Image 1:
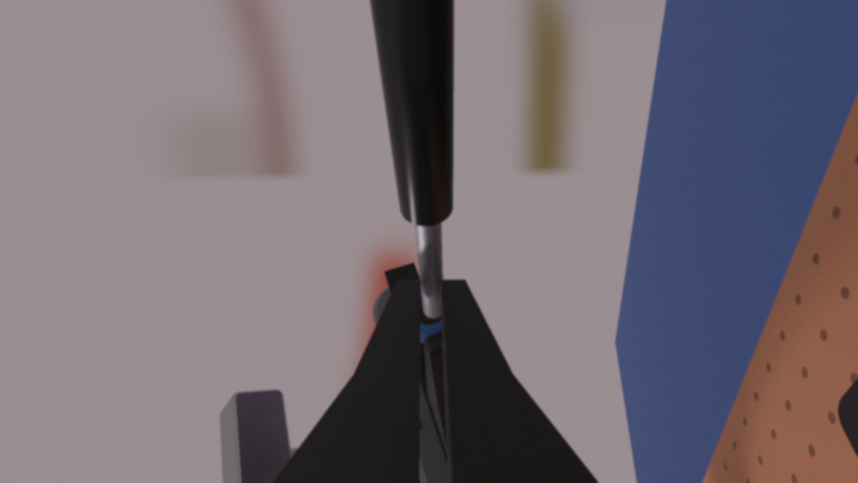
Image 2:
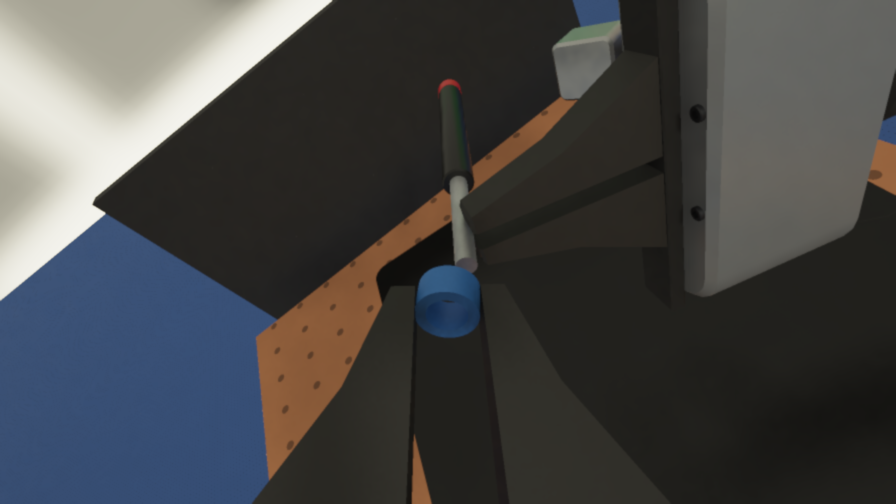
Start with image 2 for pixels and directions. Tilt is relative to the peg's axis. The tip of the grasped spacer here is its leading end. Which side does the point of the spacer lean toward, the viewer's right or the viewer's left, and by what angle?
The viewer's right, 6°

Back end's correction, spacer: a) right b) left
a

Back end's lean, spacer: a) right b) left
b

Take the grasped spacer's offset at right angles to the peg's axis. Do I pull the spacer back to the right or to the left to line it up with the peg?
right

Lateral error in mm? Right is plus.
-5.3 mm

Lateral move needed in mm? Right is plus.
5.3 mm
